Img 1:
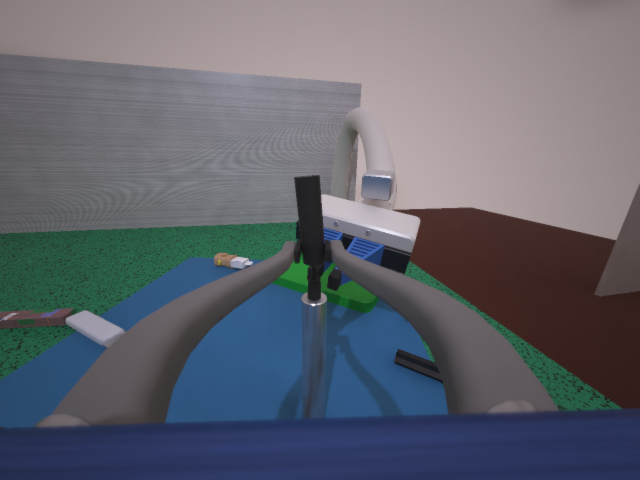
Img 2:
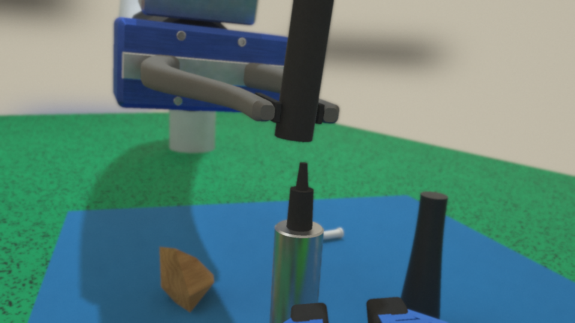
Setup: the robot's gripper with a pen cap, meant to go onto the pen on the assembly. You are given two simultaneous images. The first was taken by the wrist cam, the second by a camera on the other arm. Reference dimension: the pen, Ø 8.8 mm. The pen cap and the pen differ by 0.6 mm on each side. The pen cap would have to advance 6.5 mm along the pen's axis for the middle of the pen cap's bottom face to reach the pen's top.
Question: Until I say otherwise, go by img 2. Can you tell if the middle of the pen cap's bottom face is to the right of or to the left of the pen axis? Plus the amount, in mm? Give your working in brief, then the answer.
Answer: Bottom at (293, 138), pen at (303, 162)
Gap along the axis ≈ 6.5 mm
Pushed straight on, it lands at (292, 157)
Its miss has a component of 11.8 px to the left
Scale that way ≈ 2.98 px/mm
Offset = 11.8 / 2.98 = 4.0 mm
So: 4.0 mm left
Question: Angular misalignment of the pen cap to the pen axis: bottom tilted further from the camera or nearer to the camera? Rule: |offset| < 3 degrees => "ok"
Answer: ok
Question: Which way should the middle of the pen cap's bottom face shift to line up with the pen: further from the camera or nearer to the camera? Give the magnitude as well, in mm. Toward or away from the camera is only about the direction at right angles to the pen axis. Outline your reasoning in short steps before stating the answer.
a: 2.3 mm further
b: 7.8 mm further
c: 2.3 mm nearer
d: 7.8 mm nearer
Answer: Img 2: bottom at (293, 138), pen at (303, 162)
Img 1: bottom at (314, 261), pen at (314, 265)
Let g be the gap along the axis, d the offset away from img 2's camera, and s the offset to the right in img 2
s ≈ -4.0 mm
In img 2 it looks 8.1 mm out along the axis: 0.98 g + 0.22 d = 8.1
In img 1 it looks 2.3 mm out along the axis: 0.91 g - 0.37 d + 0.18 s = 2.3
Solving: g = 6.5 mm, d = 7.8 mm
So: d
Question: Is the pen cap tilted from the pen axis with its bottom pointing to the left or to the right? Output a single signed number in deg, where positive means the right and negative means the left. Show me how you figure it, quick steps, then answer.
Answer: Bottom at (293, 138)
30 mm back along its center line: (306, 49)
If it were straight, that would be at (298, 48)
The difference has a component of 7.7 px to the right
At about 3.05 px/mm, that's 7.7 / 3.05 = 2.5 mm
Its top leans asin(2.5 / 30) = 5° that way, so its bottom points to the left
So: -5
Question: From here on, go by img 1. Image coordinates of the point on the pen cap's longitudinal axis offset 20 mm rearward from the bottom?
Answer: (311, 227)
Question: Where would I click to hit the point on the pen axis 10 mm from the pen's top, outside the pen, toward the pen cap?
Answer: (314, 250)
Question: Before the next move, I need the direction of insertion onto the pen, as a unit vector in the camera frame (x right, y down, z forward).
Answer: [-0.01, 0.95, 0.31]
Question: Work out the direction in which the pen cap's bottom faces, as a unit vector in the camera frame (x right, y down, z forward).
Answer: [0.08, 0.95, 0.30]
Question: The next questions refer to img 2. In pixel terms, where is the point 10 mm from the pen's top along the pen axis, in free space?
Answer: (305, 132)
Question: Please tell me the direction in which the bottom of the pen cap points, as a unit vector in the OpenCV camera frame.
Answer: [-0.14, 0.97, 0.19]
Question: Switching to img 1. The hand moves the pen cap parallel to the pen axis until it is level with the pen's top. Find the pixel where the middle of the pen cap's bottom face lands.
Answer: (314, 271)
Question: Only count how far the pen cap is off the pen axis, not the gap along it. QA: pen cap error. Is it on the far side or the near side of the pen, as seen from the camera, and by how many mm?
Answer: Near side, 8.8 mm
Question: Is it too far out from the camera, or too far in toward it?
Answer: Too far in toward the camera, 8.8 mm.
